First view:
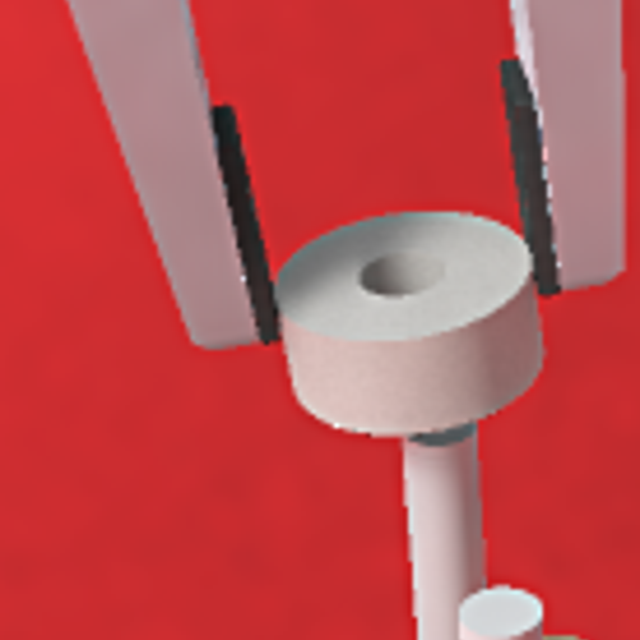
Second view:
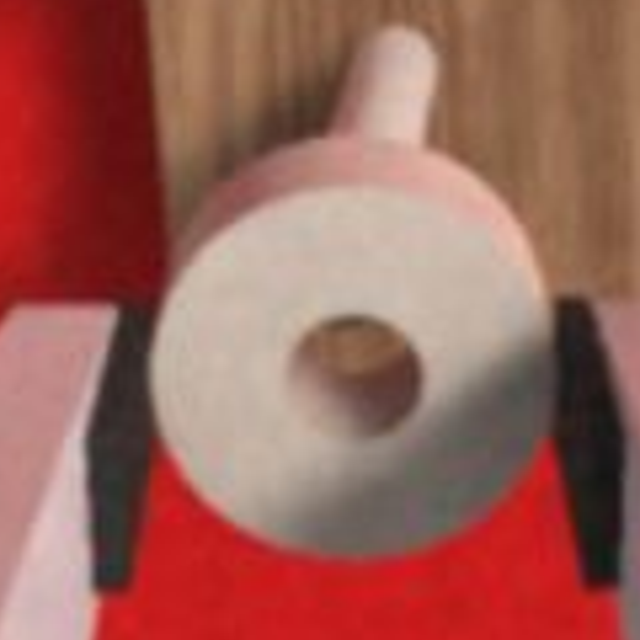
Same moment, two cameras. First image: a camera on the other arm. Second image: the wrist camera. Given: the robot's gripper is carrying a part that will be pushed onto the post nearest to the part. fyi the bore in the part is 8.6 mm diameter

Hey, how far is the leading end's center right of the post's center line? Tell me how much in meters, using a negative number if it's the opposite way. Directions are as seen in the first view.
-0.0015

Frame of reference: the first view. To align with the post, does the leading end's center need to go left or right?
right

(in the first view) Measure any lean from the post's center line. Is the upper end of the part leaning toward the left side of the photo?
Yes

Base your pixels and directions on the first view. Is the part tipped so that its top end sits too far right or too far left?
left
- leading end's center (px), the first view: [419, 368]
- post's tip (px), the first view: [438, 425]
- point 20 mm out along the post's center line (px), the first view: [426, 249]
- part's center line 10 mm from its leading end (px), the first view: [403, 280]
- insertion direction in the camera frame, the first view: [-0.02, 0.75, 0.67]
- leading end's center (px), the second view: [353, 314]
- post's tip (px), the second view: [340, 278]
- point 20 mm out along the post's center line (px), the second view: [310, 393]
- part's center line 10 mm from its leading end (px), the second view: [354, 374]
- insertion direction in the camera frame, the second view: [0.10, -0.35, 0.93]
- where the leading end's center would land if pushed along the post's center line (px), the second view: [361, 277]
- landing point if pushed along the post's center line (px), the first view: [423, 427]

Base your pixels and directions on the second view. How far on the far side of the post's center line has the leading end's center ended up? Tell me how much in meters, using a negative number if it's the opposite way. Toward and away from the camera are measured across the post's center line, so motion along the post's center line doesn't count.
-0.0005

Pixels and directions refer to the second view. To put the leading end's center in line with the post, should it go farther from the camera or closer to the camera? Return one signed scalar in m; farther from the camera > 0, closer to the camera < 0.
0.0005
